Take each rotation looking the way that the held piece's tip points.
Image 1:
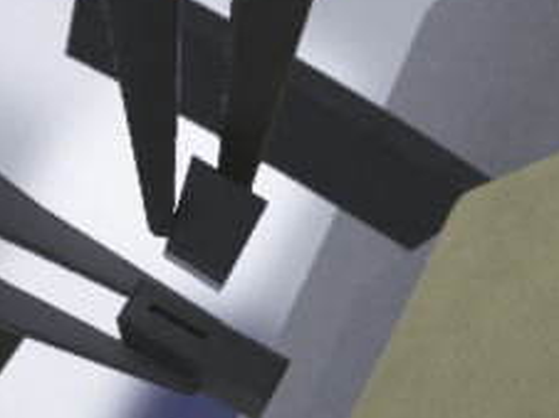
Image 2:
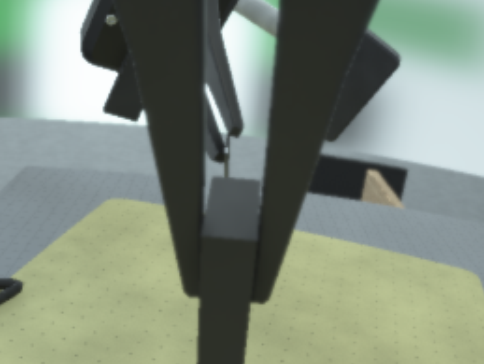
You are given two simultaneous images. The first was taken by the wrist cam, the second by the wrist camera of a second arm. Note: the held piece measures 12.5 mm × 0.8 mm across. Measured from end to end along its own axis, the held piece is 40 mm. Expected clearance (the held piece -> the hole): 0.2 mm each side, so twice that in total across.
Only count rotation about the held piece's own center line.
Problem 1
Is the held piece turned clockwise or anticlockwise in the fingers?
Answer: clockwise

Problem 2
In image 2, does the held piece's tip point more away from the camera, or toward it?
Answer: toward
